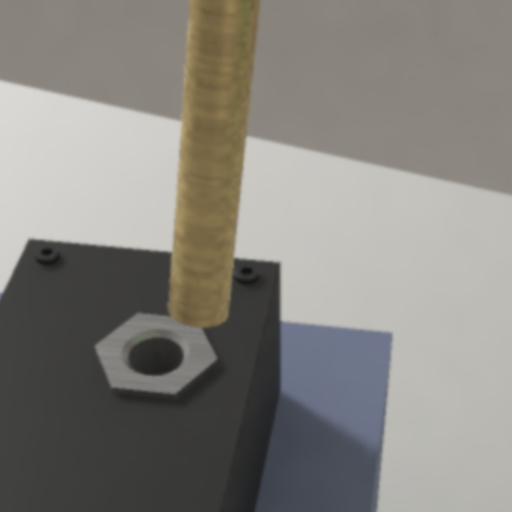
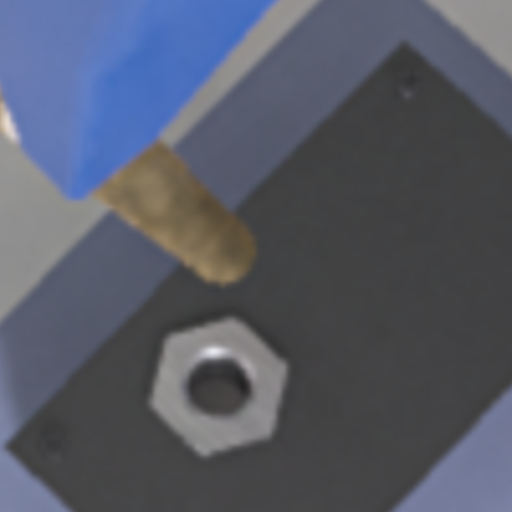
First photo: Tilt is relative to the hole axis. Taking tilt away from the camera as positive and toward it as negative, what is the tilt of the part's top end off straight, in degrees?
+9°

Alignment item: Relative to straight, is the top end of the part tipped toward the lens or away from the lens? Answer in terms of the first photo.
The top end is tipped 9° away from the lens.

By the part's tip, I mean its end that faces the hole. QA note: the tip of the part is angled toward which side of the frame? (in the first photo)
Left

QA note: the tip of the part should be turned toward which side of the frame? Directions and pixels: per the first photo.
Right

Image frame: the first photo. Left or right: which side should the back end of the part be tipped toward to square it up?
Left

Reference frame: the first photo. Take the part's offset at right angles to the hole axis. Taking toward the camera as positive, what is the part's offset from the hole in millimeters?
14.1 mm

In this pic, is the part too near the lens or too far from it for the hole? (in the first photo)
Too near

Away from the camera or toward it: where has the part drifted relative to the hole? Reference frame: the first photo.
Toward it

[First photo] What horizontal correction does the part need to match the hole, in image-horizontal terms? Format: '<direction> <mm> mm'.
left 7.3 mm

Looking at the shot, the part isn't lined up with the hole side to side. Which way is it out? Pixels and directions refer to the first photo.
Right
